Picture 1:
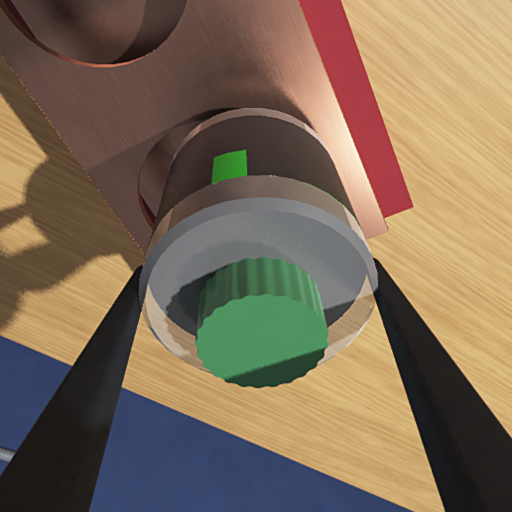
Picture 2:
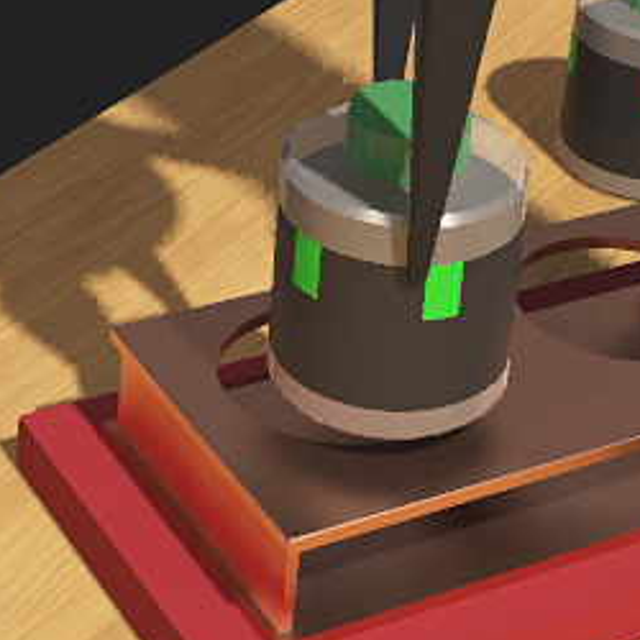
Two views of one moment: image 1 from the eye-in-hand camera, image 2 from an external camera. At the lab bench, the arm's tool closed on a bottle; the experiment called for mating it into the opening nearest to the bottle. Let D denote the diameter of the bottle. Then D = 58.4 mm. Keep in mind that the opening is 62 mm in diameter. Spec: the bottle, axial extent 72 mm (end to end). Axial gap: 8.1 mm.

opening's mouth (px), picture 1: (219, 195)
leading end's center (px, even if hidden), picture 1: (252, 183)
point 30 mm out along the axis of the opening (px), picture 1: (214, 241)
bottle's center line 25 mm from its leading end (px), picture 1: (254, 223)
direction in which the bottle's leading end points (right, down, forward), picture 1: [-0.04, -0.48, 0.88]
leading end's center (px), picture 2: (387, 370)
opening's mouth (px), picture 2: (341, 370)
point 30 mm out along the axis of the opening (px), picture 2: (352, 264)
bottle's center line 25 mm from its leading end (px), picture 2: (395, 282)
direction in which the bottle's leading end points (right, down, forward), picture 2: [-0.09, 0.93, 0.35]
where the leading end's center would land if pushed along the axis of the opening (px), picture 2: (384, 399)
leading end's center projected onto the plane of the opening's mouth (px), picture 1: (252, 173)
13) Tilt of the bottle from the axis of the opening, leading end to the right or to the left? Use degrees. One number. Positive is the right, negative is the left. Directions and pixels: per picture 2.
+1.1
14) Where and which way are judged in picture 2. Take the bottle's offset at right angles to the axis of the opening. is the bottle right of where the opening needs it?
yes
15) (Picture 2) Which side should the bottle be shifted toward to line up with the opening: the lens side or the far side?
the far side
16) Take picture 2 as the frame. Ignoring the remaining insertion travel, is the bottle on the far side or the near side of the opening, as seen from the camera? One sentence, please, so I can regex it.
It is on the near side.
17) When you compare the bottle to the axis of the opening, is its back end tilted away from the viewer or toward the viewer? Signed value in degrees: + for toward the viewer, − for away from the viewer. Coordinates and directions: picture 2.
+1.4
